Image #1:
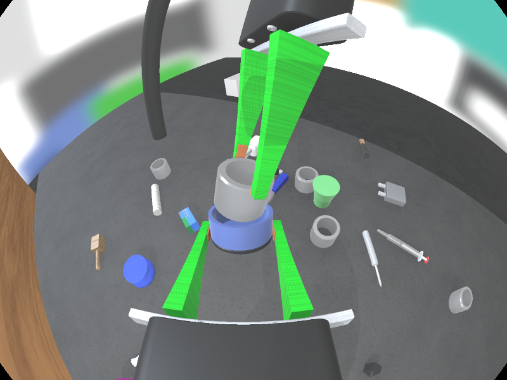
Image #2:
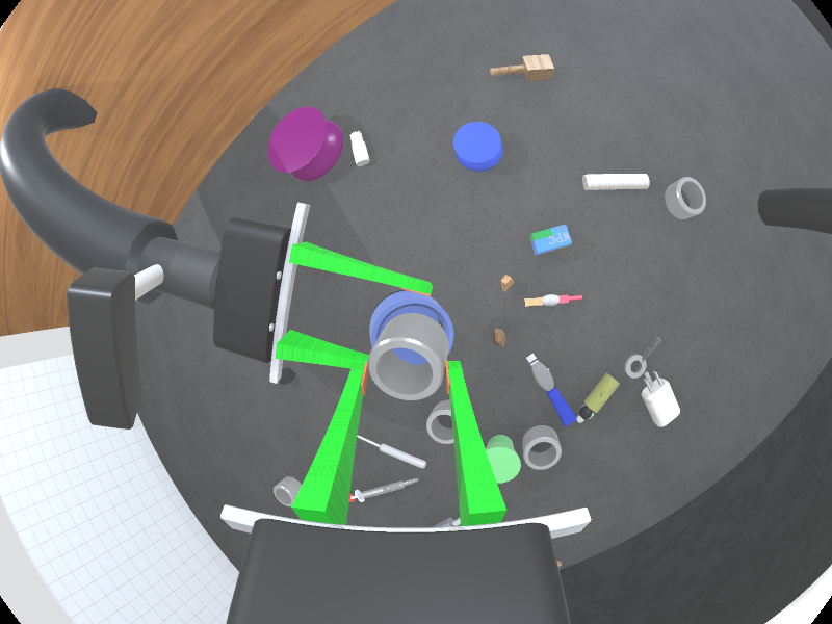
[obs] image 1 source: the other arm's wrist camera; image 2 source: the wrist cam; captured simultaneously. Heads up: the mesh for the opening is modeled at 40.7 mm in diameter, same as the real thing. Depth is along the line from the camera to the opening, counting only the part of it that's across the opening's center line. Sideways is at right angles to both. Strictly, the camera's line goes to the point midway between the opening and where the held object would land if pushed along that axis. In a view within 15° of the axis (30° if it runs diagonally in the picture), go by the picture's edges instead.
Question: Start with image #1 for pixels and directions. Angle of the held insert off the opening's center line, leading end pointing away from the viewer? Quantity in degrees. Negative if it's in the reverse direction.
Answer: 19
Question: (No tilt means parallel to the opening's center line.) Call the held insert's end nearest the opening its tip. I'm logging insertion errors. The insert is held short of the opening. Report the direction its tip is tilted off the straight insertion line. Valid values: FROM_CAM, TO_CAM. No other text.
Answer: FROM_CAM
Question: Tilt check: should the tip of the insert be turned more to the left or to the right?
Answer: right
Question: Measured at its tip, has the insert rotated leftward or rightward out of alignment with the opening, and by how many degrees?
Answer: Leftward, 12°
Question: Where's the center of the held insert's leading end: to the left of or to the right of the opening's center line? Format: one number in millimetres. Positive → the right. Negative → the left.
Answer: -0.3
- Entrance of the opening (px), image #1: (240, 210)
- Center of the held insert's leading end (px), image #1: (239, 202)
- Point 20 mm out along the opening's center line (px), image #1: (239, 186)
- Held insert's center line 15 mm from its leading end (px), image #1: (243, 187)
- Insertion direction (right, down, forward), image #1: [0.01, 0.94, 0.35]
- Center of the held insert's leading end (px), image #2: (414, 343)
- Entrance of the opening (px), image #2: (413, 339)
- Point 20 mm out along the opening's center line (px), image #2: (419, 353)
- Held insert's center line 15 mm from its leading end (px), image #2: (409, 358)
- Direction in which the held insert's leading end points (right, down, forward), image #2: [0.18, -0.42, 0.89]
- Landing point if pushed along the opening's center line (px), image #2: (412, 338)
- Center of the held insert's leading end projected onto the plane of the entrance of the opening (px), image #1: (240, 211)
